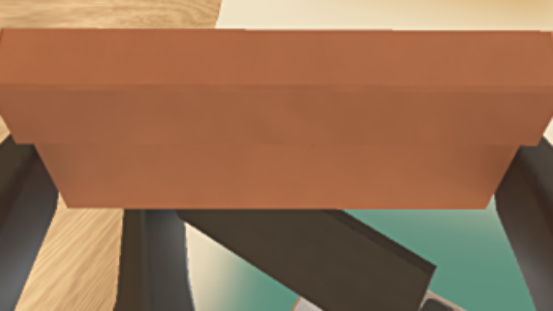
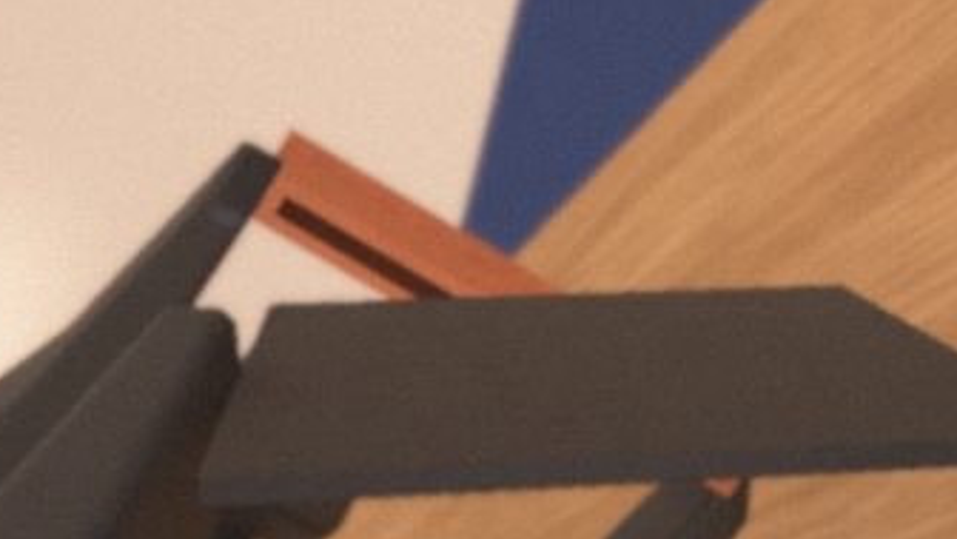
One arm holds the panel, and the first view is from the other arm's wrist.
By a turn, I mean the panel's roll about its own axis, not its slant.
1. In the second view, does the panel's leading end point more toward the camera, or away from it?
Away

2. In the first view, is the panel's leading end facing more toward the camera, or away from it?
Toward
